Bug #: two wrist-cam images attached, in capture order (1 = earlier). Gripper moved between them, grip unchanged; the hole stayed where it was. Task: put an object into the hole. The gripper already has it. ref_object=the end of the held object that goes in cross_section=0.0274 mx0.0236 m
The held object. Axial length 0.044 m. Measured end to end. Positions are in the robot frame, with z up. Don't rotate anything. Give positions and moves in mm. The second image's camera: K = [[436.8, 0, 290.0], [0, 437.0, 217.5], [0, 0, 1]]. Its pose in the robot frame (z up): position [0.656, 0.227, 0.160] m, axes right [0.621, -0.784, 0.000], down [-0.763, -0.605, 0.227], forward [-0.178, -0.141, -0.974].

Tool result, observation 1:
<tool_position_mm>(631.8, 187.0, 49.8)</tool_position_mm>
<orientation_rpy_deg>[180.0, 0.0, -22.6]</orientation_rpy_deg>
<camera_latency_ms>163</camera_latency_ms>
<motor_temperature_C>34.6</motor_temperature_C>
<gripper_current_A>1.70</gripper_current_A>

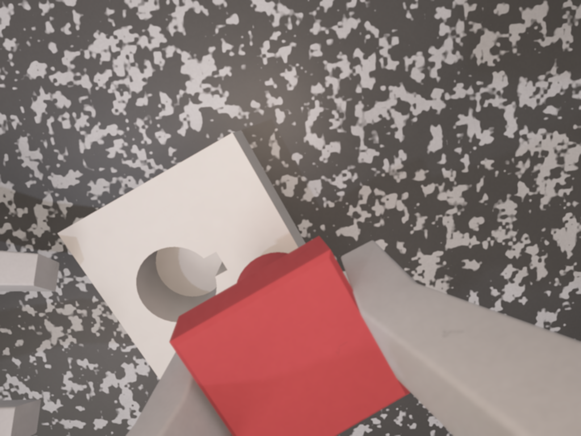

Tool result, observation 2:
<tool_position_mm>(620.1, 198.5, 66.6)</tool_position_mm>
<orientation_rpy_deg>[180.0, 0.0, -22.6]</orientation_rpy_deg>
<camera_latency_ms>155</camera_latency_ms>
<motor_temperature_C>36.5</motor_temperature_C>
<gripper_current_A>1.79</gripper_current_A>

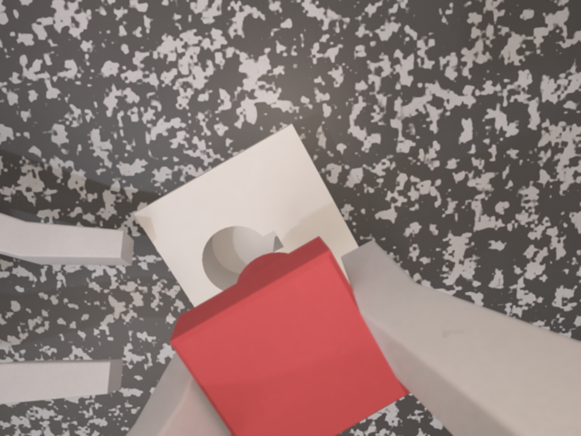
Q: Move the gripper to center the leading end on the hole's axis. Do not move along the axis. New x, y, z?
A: (612.6, 210.1, 66.6)

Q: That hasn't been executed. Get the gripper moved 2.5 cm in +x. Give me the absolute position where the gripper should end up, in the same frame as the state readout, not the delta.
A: (645.1, 198.5, 66.6)

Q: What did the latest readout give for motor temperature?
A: 36.5 C

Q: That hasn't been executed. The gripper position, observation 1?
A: (631.8, 187.0, 49.8)
